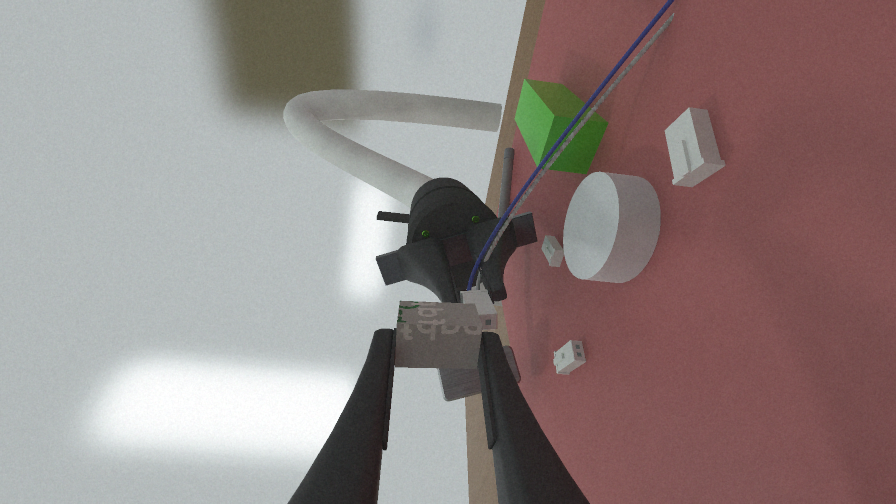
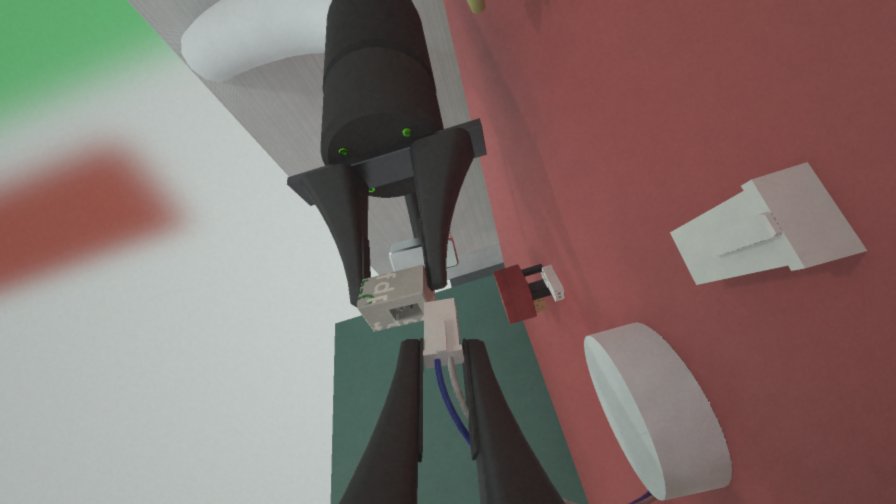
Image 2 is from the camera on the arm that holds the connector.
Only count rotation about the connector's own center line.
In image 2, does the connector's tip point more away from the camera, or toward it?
Away
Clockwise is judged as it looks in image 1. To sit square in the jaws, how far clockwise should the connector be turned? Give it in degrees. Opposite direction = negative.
-13
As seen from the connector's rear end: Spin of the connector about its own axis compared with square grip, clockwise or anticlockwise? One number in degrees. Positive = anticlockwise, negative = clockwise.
+13
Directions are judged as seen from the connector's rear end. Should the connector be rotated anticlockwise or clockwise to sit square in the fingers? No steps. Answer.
Clockwise
